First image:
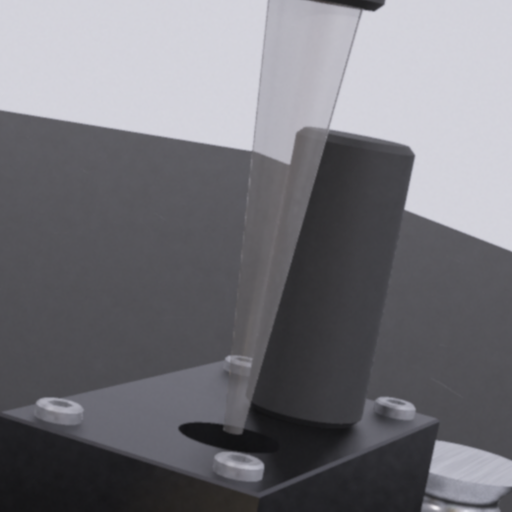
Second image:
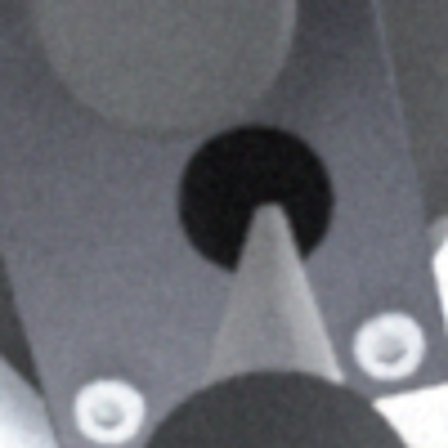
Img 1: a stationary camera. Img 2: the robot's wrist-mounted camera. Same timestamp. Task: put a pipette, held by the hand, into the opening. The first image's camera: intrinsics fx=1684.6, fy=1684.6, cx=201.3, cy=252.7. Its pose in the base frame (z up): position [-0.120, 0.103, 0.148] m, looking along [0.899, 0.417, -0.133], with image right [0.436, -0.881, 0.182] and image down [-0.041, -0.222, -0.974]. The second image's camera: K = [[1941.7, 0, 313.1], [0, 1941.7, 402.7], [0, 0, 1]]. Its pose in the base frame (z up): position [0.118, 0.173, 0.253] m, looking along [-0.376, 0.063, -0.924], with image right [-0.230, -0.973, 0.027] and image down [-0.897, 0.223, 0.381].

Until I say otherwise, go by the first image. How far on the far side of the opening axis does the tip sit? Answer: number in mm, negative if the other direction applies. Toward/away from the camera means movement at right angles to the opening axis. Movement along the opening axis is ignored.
-1.5
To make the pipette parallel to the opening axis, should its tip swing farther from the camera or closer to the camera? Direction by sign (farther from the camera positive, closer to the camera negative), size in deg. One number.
0
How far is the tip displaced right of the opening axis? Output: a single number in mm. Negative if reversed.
0.2
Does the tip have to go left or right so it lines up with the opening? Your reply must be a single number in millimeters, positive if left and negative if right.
0.2
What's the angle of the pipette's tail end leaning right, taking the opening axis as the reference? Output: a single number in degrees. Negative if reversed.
0
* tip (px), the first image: (232, 431)
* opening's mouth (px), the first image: (229, 437)
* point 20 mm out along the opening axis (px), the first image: (258, 284)
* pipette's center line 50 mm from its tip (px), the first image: (308, 38)
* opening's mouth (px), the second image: (255, 201)
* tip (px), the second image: (269, 218)
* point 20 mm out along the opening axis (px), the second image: (255, 278)
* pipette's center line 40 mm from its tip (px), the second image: (273, 400)
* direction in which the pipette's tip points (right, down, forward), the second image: [-0.03, -0.38, 0.92]
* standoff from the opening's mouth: 1.2 mm
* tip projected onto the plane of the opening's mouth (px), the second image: (269, 214)
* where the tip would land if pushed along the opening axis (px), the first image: (230, 440)
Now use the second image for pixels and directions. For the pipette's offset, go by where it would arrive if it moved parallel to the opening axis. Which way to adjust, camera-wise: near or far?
Near.
